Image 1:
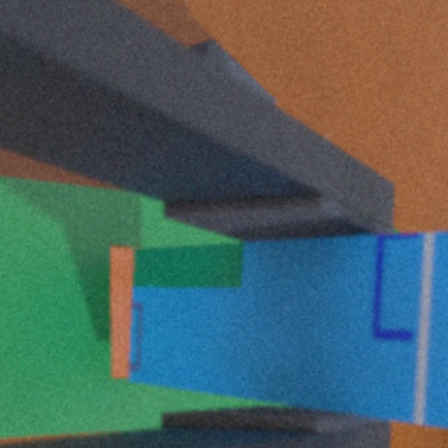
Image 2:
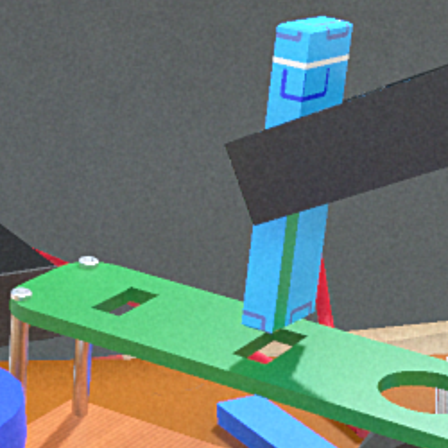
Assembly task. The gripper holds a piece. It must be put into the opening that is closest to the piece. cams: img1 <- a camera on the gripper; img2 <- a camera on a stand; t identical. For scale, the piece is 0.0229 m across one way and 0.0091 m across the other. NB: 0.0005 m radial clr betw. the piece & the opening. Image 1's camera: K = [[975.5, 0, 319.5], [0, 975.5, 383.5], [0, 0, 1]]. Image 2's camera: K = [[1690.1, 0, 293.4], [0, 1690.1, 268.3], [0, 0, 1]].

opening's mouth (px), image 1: (136, 312)
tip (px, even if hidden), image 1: (151, 316)
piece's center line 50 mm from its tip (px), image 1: (341, 325)
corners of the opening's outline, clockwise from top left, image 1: (110, 244), (159, 248), (161, 377), (112, 378)
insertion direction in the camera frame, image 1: [-0.65, -0.02, 0.76]
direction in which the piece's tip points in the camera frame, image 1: [-0.65, -0.08, 0.75]
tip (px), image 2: (278, 320)
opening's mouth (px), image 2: (270, 344)
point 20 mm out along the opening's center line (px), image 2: (277, 274)
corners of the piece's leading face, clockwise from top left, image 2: (245, 326), (285, 307), (309, 314), (270, 333)
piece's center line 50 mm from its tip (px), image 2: (301, 135)
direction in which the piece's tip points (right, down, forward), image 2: [-0.12, 0.95, 0.30]
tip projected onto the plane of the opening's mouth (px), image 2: (275, 344)
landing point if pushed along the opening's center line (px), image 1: (131, 317)
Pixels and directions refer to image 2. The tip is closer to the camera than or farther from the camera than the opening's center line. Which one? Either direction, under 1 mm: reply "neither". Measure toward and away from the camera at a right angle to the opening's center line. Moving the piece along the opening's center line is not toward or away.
neither
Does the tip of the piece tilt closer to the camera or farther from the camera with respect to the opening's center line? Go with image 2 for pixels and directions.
closer
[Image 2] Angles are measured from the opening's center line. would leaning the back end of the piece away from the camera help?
no
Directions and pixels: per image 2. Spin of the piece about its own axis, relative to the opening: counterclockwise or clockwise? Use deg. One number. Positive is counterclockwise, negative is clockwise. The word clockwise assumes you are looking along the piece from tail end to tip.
-1
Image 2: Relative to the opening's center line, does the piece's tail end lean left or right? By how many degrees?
right, 1 deg
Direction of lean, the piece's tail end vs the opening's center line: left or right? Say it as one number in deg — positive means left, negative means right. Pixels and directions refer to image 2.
-1
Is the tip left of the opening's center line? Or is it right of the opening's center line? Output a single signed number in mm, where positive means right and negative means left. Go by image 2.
1
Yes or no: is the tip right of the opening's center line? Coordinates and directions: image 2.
yes
